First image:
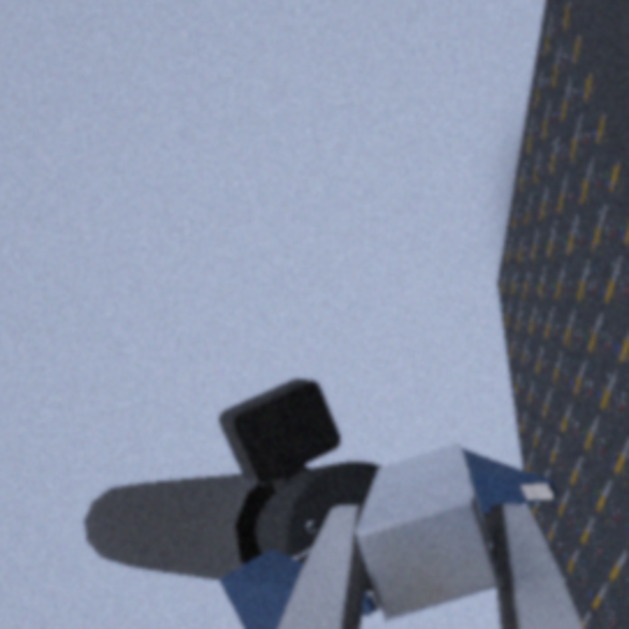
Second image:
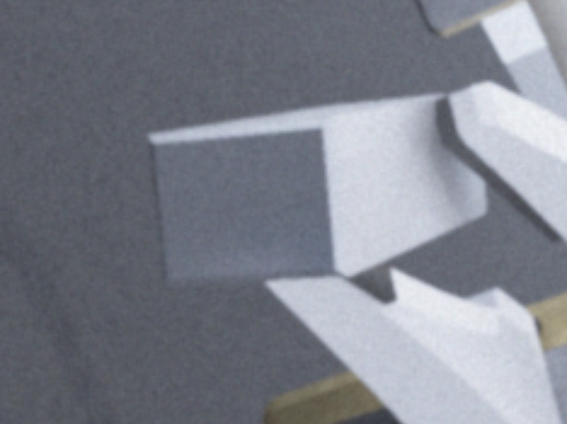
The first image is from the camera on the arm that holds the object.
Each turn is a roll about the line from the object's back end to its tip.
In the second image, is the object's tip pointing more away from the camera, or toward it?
Toward
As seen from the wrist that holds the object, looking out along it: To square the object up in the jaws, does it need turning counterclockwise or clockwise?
Clockwise
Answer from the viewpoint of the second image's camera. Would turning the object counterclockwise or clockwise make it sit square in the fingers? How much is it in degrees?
18 degrees counterclockwise
